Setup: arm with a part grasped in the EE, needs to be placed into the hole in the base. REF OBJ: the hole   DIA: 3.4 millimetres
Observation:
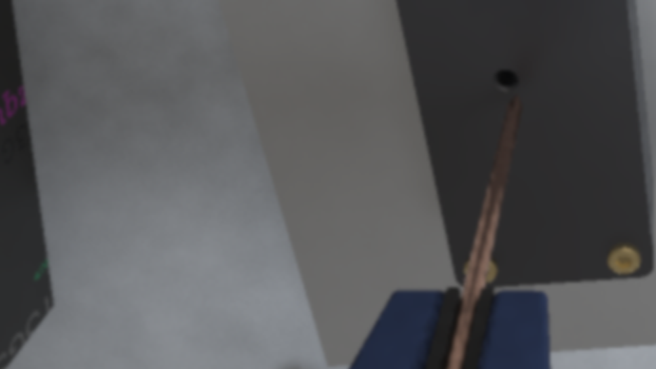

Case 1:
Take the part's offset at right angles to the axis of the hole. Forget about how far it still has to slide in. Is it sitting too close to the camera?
No

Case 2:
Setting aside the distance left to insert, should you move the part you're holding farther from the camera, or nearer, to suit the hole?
Nearer

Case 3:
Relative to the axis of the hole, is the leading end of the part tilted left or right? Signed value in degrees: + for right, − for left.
0

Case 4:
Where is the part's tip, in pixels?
[517, 95]

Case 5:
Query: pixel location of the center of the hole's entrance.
[505, 80]

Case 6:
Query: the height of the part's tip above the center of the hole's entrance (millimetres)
1.7 mm

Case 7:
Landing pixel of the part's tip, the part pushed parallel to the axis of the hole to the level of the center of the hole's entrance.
[518, 90]

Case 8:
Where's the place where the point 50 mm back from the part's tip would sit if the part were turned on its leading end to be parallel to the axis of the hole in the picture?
[472, 292]

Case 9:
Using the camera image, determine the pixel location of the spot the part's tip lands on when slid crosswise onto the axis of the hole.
[504, 85]
